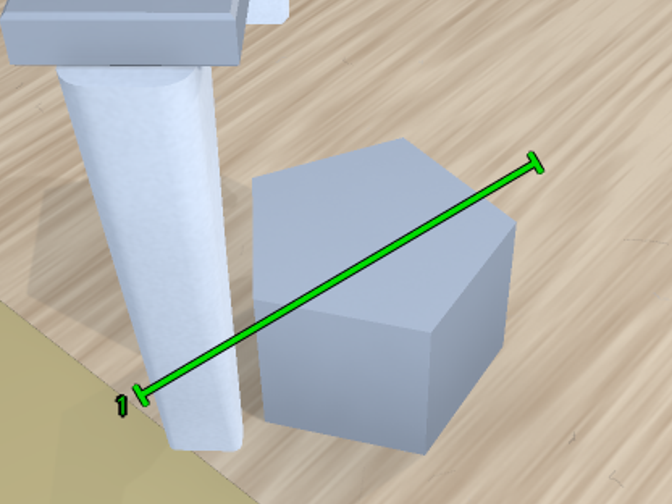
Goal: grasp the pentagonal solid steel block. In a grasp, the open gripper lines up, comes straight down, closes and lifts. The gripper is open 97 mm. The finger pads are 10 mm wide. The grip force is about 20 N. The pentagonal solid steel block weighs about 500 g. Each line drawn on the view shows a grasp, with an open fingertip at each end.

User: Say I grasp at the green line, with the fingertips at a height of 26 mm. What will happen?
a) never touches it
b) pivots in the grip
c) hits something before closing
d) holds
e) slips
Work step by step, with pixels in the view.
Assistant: Open fingertips: (140, 395) and (535, 162)
Way in: clear.
The fingers overlap it by 10 mm from their tips.
Width at the pads: 49 mm
Once gripped, the pads press on it head-on.
Weight: about 500 g
Center of mass: (370, 294), 3 mm horizontally from the middle of where it's gripped
The pads can hold that.
Answer: d
